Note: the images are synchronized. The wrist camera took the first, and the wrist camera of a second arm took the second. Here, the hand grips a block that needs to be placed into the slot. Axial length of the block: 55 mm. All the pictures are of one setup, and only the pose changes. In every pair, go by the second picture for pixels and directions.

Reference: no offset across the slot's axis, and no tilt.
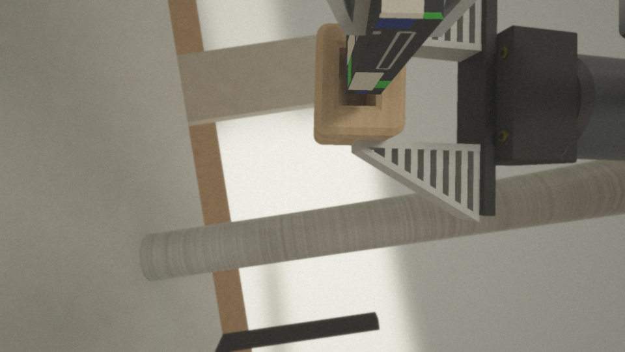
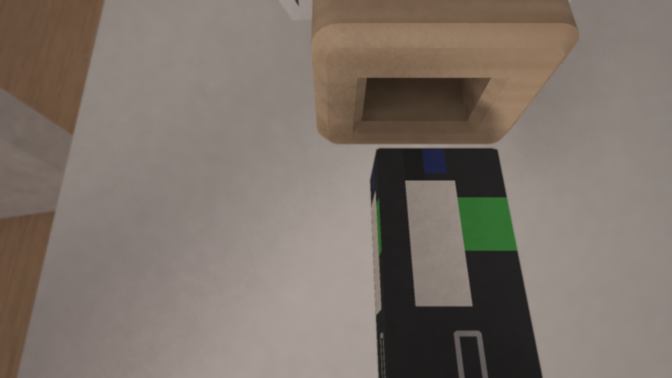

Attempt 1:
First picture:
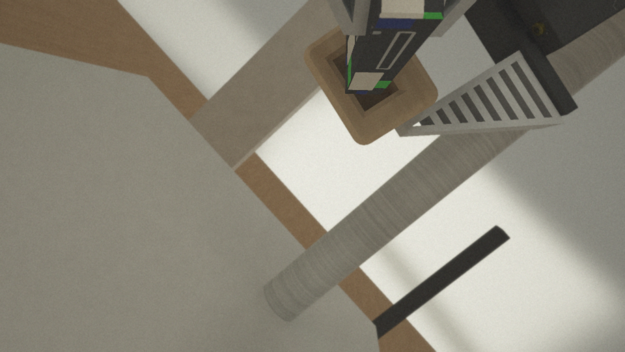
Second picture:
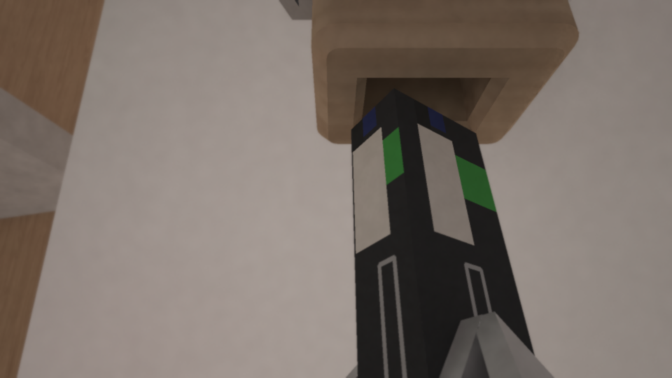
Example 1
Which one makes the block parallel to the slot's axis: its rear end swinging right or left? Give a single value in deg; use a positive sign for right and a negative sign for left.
-2.1
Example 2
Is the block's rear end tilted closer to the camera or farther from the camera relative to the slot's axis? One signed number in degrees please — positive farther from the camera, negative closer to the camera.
-9.5
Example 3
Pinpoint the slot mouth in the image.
(422, 108)

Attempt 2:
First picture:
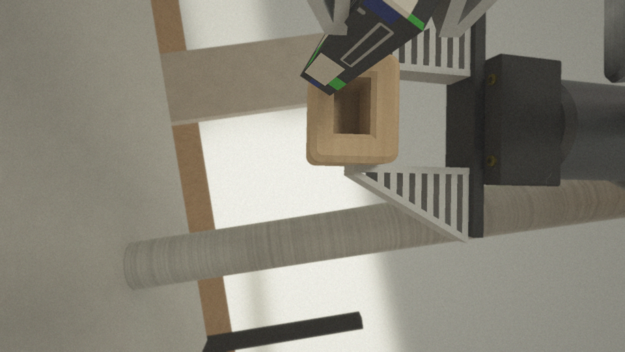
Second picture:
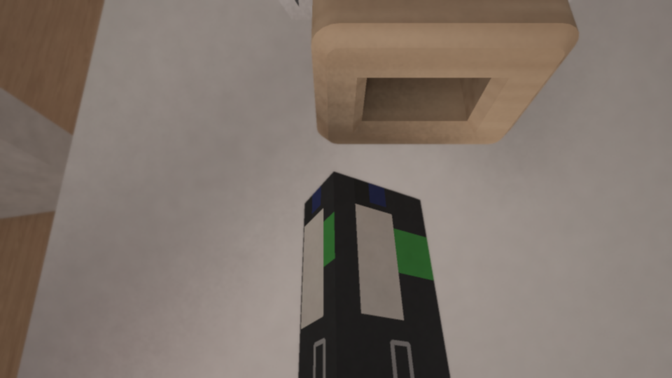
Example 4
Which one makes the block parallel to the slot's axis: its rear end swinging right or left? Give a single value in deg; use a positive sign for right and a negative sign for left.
-2.6
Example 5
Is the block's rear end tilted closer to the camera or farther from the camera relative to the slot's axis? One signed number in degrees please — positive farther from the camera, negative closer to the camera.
-11.0
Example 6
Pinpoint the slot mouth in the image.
(422, 108)

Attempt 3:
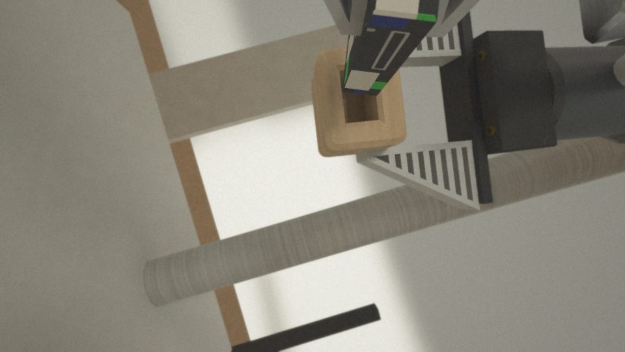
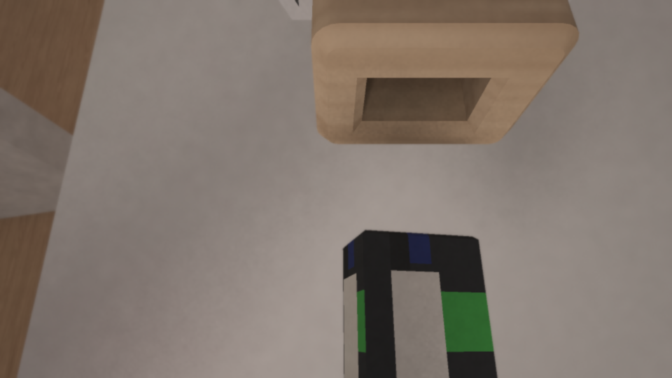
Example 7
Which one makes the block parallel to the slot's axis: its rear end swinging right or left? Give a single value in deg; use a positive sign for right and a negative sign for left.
+0.7
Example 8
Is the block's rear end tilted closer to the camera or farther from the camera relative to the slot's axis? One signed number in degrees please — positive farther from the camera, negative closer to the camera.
+2.9
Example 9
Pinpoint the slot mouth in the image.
(422, 108)

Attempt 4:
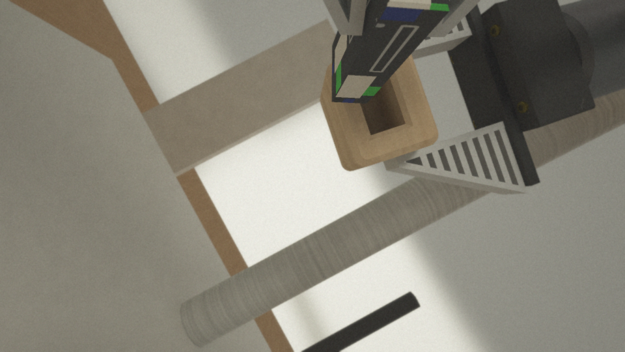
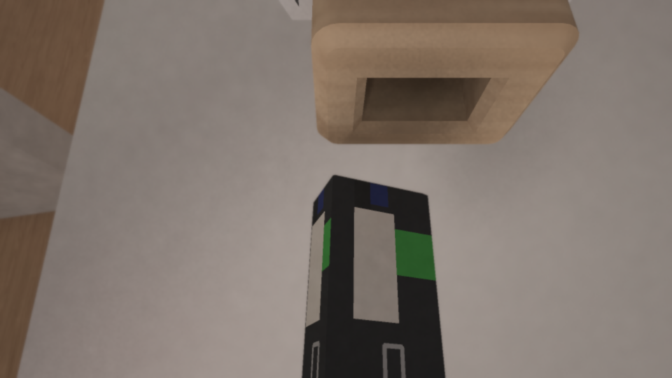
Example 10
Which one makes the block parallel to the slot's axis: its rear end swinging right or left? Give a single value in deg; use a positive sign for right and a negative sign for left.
+1.0
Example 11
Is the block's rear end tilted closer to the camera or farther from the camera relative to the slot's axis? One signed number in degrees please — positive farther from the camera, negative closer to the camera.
-5.5
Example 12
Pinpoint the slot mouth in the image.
(422, 108)
